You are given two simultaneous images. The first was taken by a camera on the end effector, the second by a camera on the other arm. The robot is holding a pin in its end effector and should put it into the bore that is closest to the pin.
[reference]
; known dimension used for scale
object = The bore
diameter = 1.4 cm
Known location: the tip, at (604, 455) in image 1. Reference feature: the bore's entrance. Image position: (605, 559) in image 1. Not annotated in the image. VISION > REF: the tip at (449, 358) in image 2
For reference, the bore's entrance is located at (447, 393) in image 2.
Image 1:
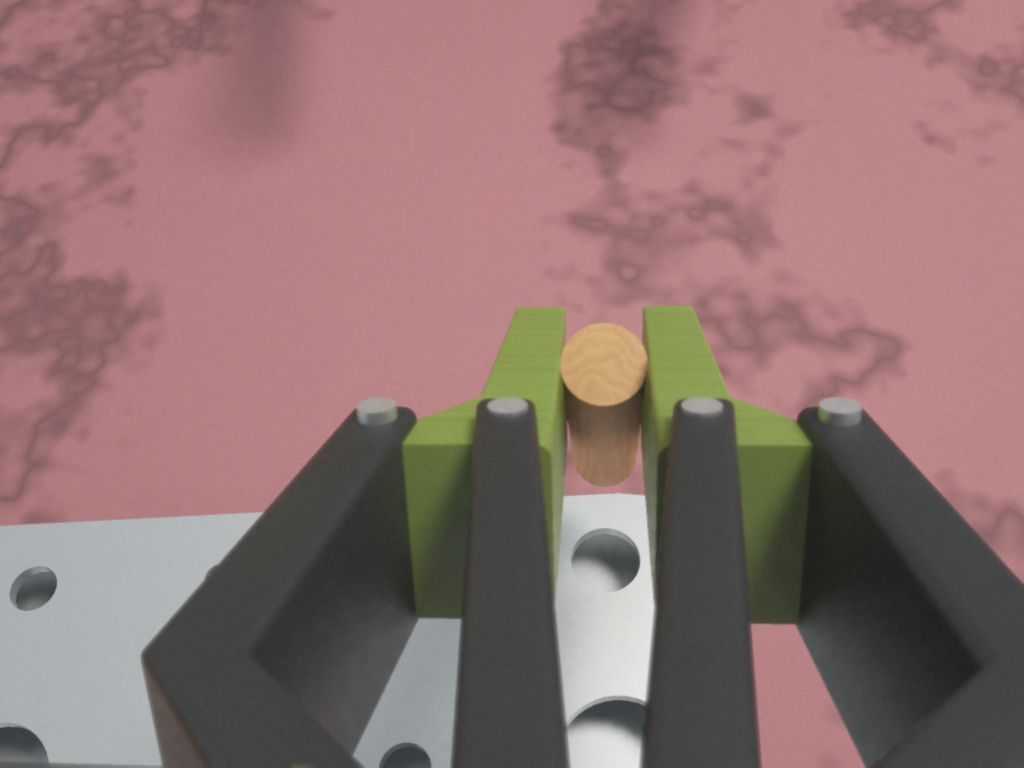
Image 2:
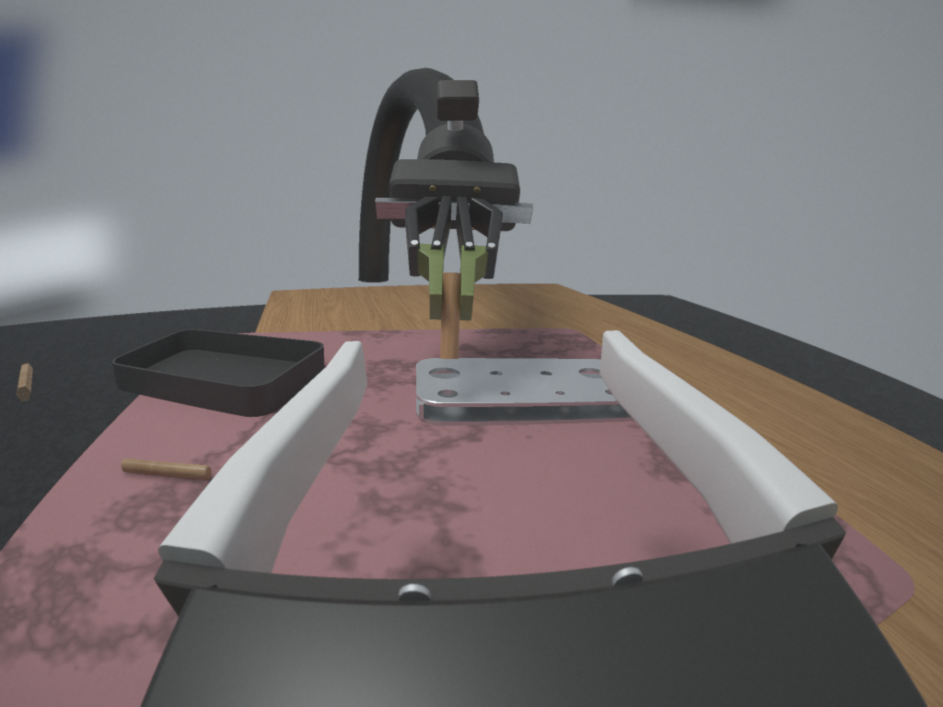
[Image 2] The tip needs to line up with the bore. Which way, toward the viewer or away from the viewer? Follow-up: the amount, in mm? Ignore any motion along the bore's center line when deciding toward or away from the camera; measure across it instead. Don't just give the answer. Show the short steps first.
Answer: Image 2: tip at (449, 358), bore at (447, 393)
Image 1: tip at (604, 455), bore at (605, 559)
Let g be the gap along the axis, d the offset away from image 2's camera, and s the offset to the right in image 2
s ≈ 0.2 mm
In image 2 it looks 22.2 mm out along the axis: 0.92 g + 0.39 d = 22.2
In image 1 it looks 18.9 mm out along the axis: 0.4 g - 0.92 d = 18.9
Solving: g = 27.7 mm, d = -8.5 mm
Final answer: 8.5 mm away
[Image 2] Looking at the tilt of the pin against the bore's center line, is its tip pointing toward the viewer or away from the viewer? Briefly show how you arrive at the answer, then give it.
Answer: If it were straight, the pin would be seen about 71° from end-on
It's seen about 87° from end-on
Its top leans 87 - 71 = 16° away from the viewer, so its tip points toward the viewer
Final answer: Toward
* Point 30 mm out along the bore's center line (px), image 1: (605, 490)
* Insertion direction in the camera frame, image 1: [0.07, 0.55, 0.83]
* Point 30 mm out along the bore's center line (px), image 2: (449, 351)
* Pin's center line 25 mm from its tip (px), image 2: (450, 319)
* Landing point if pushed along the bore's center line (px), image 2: (448, 398)
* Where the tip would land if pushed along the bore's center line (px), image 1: (604, 521)
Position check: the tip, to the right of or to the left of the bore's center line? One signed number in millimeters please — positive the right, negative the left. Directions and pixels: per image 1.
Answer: -0.2
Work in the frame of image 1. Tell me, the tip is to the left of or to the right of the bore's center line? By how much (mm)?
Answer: 0.2 mm left
